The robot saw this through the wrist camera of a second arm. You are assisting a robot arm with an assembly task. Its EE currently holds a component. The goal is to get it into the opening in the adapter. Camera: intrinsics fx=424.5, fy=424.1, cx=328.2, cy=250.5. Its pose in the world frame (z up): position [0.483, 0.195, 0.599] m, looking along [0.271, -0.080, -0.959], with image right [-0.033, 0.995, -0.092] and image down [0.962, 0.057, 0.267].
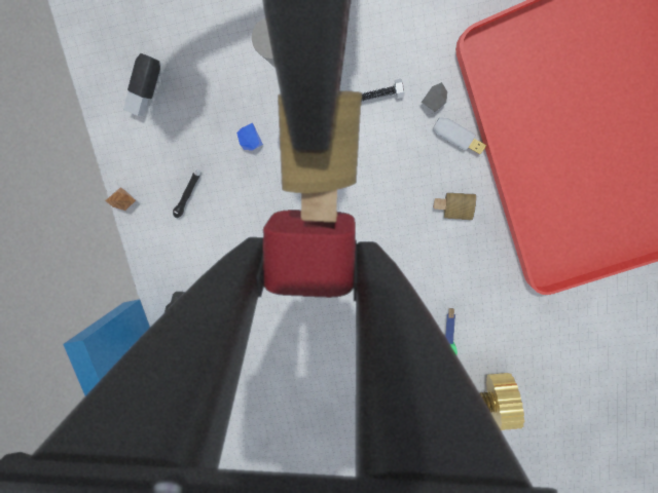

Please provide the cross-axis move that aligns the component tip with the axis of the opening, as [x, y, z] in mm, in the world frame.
[-0.6, 0.8, -8.3]
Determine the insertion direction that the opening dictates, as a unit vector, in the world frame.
[1.00, 0.00, -0.08]
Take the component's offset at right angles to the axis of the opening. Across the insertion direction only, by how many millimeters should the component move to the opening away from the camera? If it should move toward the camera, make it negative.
+8 mm
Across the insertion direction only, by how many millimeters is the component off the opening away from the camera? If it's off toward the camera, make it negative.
-8 mm
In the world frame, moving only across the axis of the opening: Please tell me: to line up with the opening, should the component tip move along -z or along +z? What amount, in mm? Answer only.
8 mm -z
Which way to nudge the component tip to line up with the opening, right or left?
right
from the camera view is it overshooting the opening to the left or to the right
to the left
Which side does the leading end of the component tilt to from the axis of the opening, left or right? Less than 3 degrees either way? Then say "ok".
ok
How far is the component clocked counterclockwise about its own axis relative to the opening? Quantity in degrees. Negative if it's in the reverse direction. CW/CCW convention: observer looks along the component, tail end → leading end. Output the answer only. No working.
28
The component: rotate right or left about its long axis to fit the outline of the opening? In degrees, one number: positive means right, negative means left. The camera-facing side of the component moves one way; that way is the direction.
-28
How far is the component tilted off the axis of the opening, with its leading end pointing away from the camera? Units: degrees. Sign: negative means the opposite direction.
7
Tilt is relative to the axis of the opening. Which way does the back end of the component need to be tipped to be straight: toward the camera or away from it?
The back end needs to be tipped away from the camera.
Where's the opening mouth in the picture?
(325, 223)
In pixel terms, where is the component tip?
(319, 217)
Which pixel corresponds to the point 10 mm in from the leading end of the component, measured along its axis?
(320, 183)
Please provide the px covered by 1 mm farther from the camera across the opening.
0.9
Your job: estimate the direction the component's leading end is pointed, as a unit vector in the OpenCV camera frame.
[-0.02, 0.89, 0.46]
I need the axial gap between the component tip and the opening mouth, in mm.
4
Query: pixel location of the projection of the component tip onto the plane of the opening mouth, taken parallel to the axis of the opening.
(319, 231)
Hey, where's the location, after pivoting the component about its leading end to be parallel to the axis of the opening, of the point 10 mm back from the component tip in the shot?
(320, 182)
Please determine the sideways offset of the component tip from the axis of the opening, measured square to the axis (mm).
8
